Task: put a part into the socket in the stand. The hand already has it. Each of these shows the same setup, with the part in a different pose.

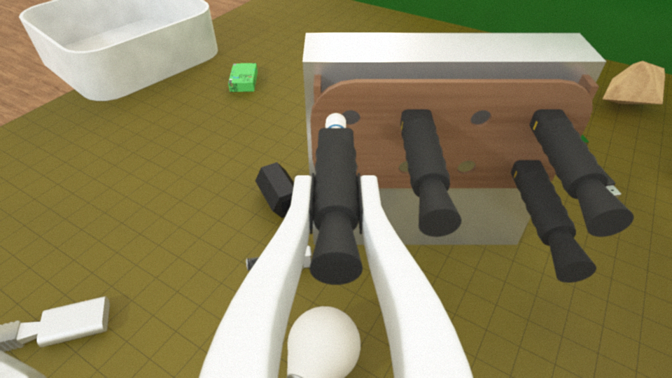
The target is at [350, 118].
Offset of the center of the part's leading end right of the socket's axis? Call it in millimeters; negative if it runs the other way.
-6.1
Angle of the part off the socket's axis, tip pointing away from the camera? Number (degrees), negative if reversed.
3
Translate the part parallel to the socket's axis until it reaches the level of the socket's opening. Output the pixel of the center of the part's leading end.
[335, 99]
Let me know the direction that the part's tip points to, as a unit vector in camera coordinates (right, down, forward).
[0.00, -0.67, 0.74]
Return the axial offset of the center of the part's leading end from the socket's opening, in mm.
15.9

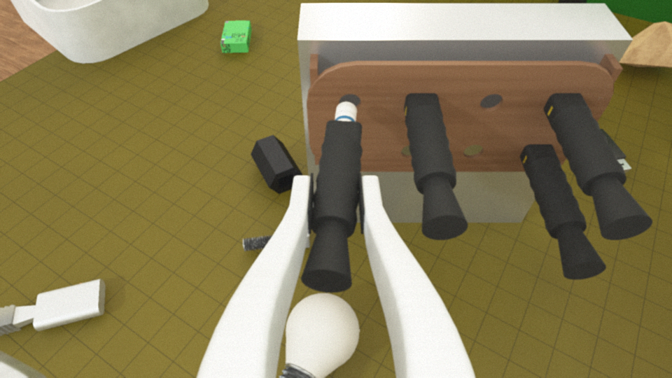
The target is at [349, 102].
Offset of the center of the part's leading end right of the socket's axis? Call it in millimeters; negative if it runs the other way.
-1.4
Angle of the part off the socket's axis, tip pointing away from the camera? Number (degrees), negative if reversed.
0
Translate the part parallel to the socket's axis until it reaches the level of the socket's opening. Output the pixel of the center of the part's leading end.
[346, 94]
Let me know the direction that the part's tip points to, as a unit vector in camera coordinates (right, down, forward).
[0.09, -0.78, 0.62]
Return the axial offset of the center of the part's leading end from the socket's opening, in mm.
8.8

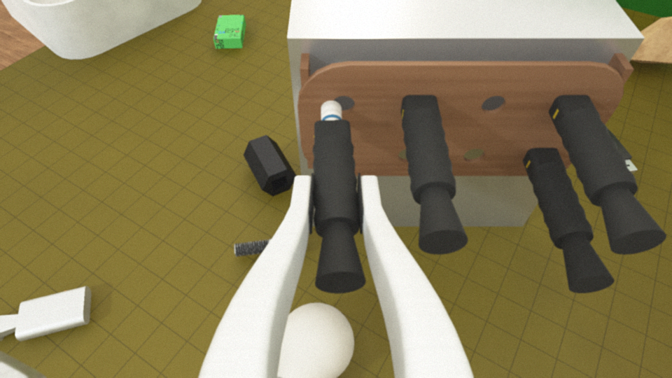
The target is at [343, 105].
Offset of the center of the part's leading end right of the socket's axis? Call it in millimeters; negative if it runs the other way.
-4.8
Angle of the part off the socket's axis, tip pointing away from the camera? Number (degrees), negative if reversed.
0
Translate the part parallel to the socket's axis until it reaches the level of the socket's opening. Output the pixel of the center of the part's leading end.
[331, 107]
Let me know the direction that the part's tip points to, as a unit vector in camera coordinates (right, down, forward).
[-0.04, -0.80, 0.60]
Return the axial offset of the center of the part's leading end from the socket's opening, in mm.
0.3

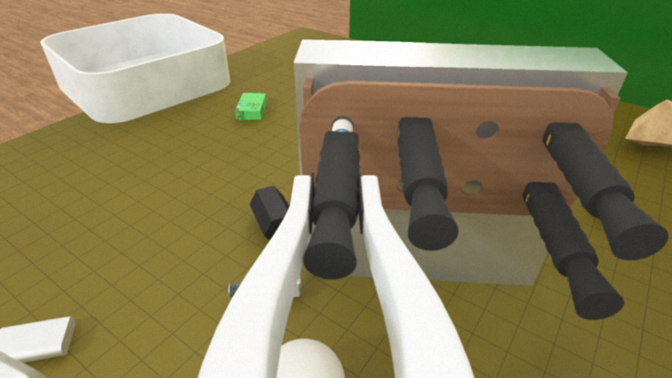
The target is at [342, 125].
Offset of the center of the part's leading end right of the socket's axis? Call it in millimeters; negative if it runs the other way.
0.0
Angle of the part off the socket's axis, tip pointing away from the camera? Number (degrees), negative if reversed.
0
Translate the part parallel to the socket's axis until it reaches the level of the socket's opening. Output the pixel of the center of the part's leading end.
[342, 126]
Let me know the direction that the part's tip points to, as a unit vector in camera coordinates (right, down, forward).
[0.06, -0.61, 0.79]
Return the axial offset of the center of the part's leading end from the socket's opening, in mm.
1.1

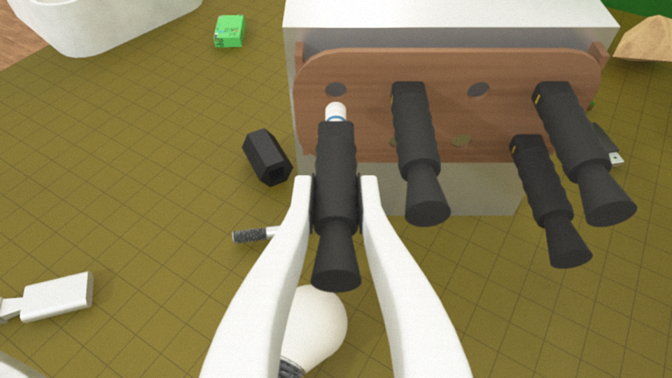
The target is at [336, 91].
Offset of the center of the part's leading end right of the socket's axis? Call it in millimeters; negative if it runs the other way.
0.0
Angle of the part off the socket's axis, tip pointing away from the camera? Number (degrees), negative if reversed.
0
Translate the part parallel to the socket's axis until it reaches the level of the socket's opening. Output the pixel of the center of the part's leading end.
[336, 91]
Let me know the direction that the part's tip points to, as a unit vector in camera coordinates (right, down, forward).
[0.00, -0.78, 0.62]
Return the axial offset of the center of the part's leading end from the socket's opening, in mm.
11.3

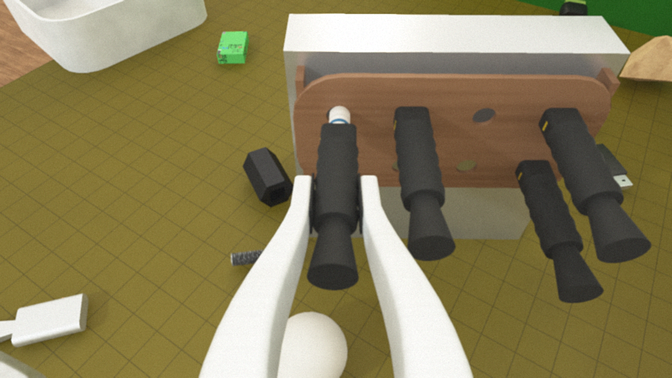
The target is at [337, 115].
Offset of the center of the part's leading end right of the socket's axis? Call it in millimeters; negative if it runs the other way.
0.8
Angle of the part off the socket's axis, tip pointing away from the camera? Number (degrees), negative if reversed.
2
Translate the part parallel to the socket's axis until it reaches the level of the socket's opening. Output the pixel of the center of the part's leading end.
[339, 113]
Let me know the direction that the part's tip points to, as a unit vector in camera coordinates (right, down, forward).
[0.03, -0.74, 0.67]
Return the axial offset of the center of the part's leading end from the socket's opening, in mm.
0.3

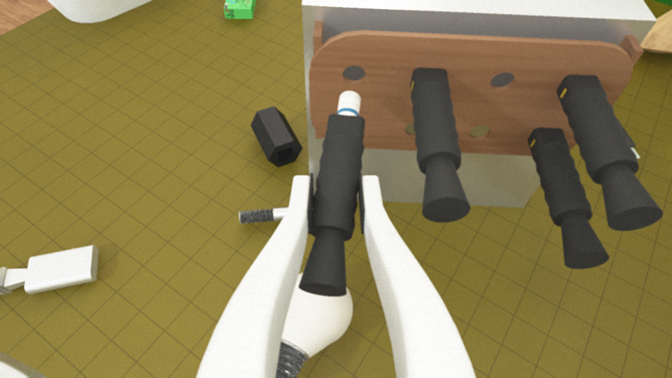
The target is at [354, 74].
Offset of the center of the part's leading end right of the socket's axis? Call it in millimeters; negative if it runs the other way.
-1.3
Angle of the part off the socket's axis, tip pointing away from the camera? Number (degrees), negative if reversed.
-8
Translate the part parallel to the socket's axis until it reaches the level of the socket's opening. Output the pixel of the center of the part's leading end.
[350, 76]
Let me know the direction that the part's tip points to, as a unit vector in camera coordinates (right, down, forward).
[0.13, -0.88, 0.46]
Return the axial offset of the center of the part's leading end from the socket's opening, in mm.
12.3

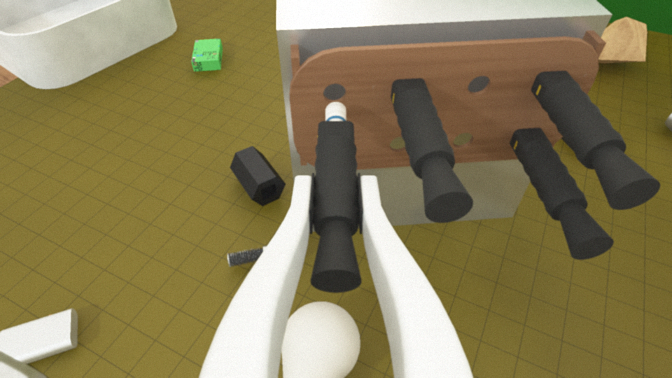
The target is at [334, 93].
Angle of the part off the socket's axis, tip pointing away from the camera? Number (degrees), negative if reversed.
-3
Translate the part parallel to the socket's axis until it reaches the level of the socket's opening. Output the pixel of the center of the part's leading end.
[334, 101]
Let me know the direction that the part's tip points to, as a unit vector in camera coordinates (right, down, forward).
[0.00, -0.78, 0.62]
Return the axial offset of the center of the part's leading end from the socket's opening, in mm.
5.5
